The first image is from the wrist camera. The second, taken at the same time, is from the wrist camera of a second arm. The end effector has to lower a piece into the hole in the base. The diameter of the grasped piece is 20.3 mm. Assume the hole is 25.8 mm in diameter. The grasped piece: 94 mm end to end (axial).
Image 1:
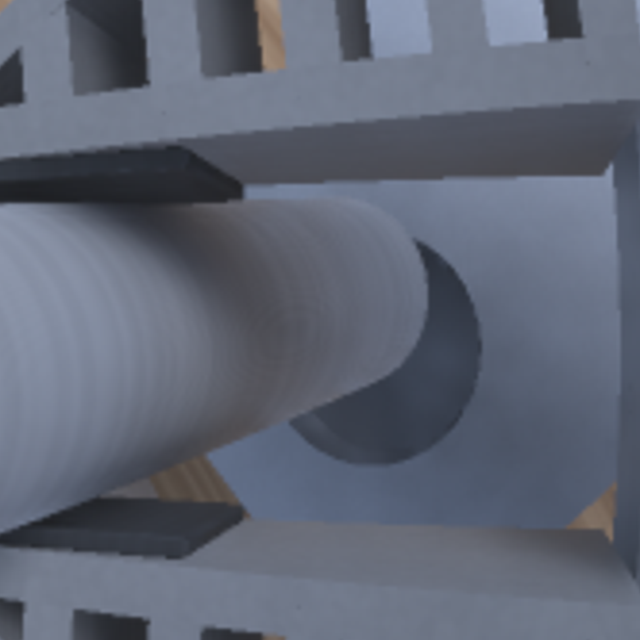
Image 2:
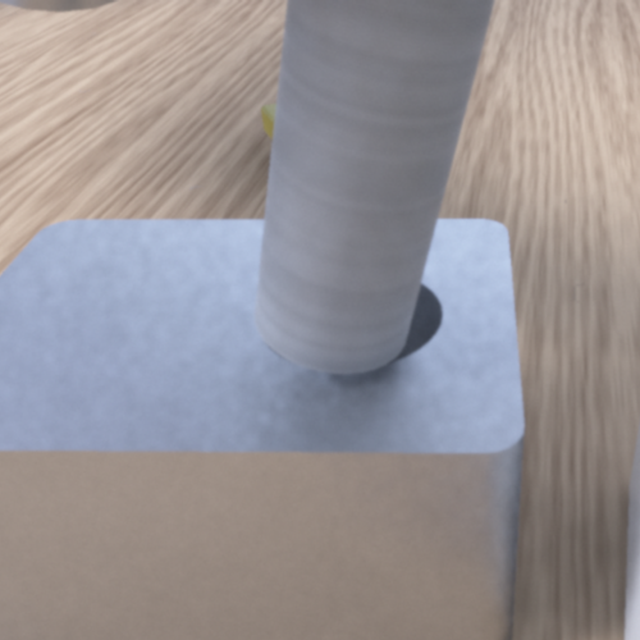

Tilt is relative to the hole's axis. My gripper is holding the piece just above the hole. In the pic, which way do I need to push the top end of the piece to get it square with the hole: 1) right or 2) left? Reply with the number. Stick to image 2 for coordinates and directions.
2

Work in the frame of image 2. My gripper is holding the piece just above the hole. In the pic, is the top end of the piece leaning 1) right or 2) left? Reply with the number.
1
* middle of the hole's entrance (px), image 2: (351, 315)
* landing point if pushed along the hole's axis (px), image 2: (334, 341)
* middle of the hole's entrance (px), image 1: (372, 347)

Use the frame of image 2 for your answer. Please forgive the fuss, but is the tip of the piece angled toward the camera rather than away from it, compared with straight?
No

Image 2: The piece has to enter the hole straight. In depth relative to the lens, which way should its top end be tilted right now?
Away from the lens
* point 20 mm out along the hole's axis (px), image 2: (339, 183)
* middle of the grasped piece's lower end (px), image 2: (332, 321)
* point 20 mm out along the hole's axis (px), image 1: (354, 347)
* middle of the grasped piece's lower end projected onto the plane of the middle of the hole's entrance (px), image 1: (346, 294)

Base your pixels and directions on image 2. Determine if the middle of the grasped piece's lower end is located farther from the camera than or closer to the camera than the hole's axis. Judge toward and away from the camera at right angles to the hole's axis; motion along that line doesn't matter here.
closer

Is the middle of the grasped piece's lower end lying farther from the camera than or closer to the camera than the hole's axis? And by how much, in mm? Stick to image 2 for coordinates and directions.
closer, 6.0 mm
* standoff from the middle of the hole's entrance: 3.3 mm
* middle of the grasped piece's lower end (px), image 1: (343, 292)
